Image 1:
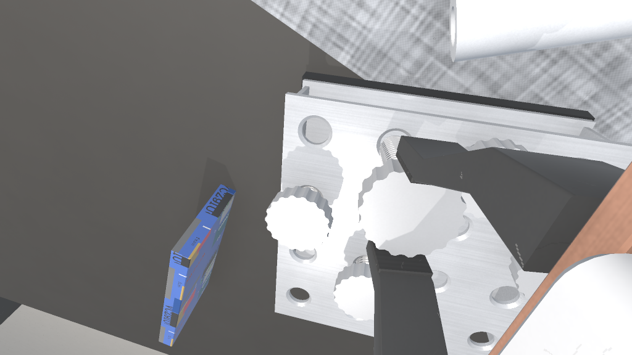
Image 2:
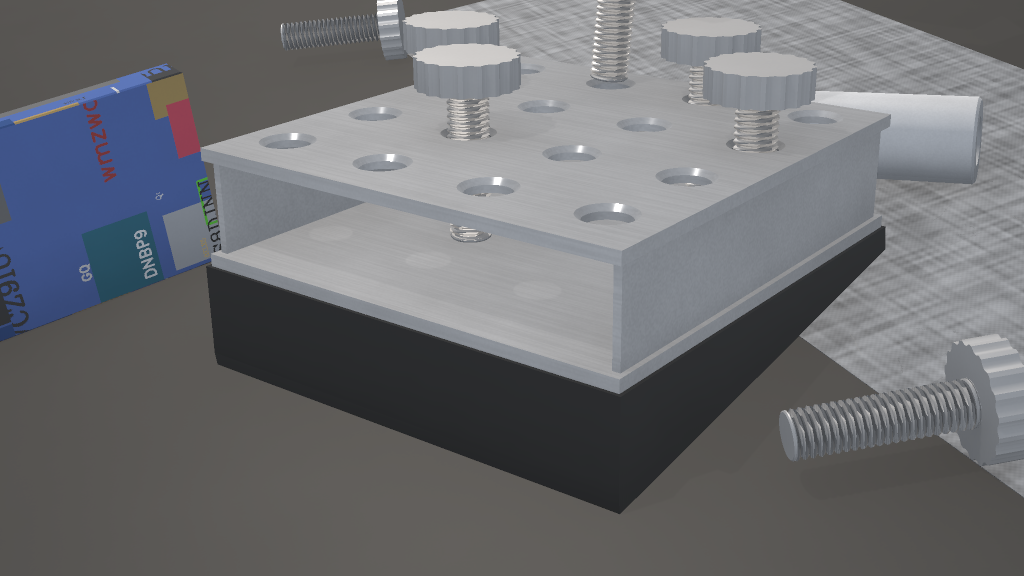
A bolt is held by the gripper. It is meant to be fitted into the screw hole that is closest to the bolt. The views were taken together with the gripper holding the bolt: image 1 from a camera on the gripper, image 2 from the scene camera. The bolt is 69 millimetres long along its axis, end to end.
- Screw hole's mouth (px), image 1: (395, 145)
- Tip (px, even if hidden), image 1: (393, 148)
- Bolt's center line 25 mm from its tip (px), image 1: (398, 166)
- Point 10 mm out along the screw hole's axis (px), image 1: (395, 152)
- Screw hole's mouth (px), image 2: (610, 83)
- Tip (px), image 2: (608, 77)
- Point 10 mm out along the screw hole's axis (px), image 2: (611, 59)
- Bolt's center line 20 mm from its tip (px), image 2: (613, 29)
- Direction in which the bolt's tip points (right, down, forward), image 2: [-0.07, 0.92, 0.39]
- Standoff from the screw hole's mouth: 2.5 mm
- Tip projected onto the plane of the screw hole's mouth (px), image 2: (608, 83)
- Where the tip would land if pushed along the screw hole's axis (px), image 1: (393, 146)
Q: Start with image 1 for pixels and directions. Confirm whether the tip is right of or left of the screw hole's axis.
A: Left
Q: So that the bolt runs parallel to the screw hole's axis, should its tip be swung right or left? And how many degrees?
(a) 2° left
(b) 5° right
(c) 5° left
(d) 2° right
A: b
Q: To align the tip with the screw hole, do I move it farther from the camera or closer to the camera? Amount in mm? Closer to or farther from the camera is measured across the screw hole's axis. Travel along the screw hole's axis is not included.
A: 0.5 mm closer
